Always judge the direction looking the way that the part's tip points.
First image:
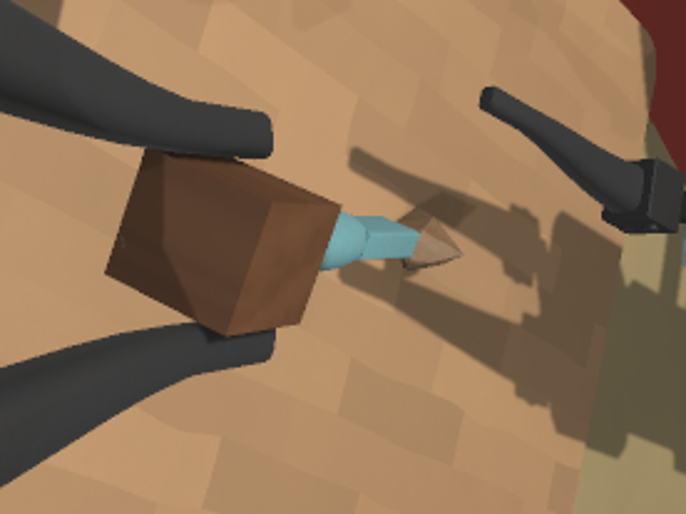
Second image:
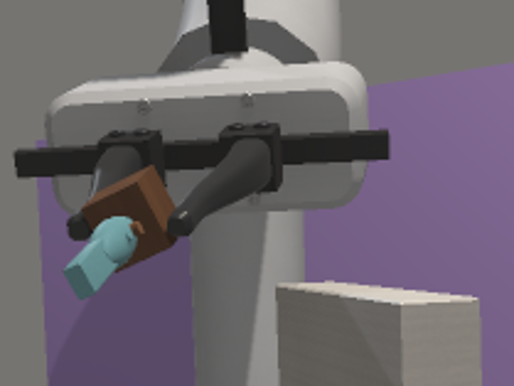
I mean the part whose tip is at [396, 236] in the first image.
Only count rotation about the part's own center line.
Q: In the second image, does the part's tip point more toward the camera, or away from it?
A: Toward
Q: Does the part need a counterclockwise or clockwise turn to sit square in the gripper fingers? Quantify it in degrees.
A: 23° counterclockwise
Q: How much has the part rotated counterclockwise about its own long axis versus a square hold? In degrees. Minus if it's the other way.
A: -23
